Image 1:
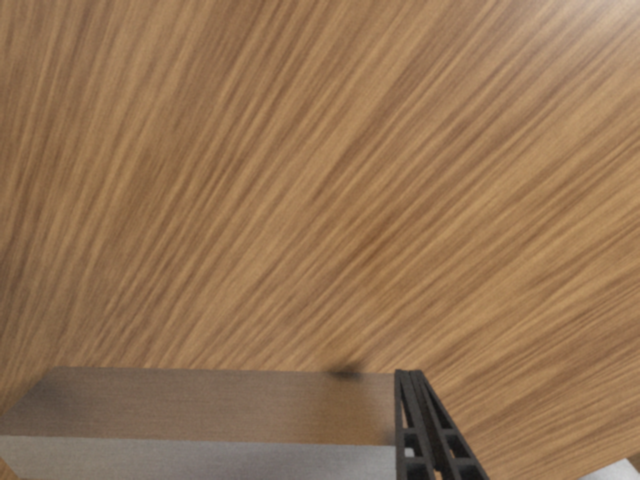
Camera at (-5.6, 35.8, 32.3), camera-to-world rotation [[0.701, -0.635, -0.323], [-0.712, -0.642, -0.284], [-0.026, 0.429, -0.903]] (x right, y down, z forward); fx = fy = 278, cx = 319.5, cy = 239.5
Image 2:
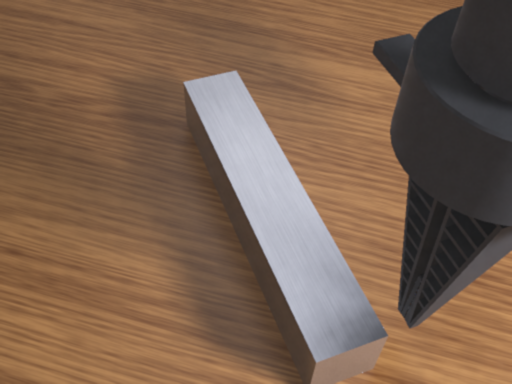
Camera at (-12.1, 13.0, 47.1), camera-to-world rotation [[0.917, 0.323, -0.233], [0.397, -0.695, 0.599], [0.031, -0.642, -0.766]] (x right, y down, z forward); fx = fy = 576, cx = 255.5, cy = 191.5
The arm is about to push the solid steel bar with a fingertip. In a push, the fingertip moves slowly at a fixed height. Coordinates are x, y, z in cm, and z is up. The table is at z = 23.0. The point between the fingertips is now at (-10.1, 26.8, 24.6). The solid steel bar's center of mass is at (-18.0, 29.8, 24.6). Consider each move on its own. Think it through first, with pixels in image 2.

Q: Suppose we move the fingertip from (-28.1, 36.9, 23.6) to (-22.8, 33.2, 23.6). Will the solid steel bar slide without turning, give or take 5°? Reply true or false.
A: Center of mass: (266, 207)
Path: (160, 84) to (210, 148)
The line of the push goes through the center of mass.
That leaves almost no lever to turn it.
Answer: true

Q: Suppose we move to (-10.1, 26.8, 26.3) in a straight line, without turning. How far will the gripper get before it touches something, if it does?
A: Path of the gripper's tip: (407, 317) to (417, 297)
Height above the table: 1.6 cm to 3.3 cm
Nothing is in the way.
Answer: All the way

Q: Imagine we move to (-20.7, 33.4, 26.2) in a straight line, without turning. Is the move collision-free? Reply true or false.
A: Path of the gripper's tip: (407, 317) to (247, 122)
Height above the table: 1.6 cm to 3.2 cm
After 7.4 cm, a finger hits the solid steel bar at (305, 192).
Answer: false

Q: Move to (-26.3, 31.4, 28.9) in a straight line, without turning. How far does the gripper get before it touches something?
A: Path of the gripper's tip: (407, 317) to (127, 74)
Height above the table: 1.6 cm to 5.9 cm
After 3.6 cm, a finger hits the solid steel bar at (345, 261).
Answer: About 3.6 cm

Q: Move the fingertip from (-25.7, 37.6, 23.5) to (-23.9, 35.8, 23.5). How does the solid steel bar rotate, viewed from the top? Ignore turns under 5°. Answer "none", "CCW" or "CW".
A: Center of mass: (266, 207)
Path: (200, 90) to (213, 115)
The line of the push goes through the center of mass.
That leaves almost no lever to turn it.
Answer: none
